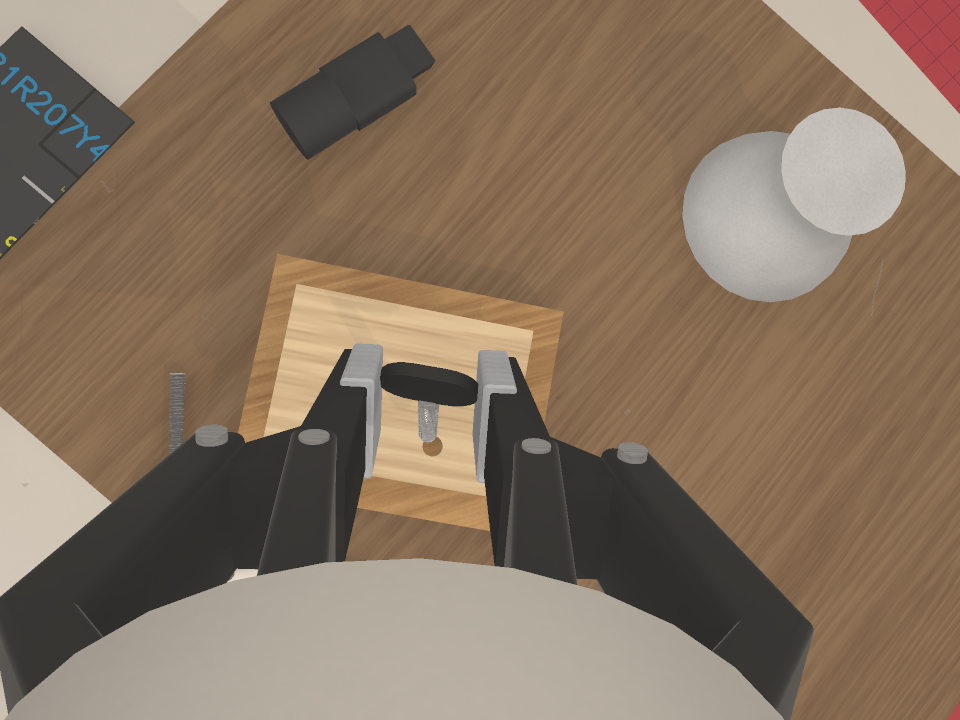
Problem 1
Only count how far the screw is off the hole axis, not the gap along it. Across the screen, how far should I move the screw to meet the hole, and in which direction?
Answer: 1.6 mm to the right

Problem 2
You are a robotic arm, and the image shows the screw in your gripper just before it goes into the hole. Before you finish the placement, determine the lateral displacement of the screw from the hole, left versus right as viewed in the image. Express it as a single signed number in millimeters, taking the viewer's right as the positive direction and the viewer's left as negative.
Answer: -1.6 mm

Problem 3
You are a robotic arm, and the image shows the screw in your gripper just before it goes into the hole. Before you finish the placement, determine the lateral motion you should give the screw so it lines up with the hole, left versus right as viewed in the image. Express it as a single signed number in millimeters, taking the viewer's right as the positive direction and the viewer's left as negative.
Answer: +1.6 mm

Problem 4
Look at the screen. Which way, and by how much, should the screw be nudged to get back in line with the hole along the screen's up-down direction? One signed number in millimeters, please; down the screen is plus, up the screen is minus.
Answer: +3.5 mm

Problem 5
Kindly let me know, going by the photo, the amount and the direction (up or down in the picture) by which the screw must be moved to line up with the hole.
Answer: Down, 3.5 mm

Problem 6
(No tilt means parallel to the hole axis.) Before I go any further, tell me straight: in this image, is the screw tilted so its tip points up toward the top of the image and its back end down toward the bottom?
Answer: No

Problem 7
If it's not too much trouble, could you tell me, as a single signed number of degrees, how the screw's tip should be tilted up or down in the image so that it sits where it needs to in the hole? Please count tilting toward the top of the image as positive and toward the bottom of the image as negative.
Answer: +17°
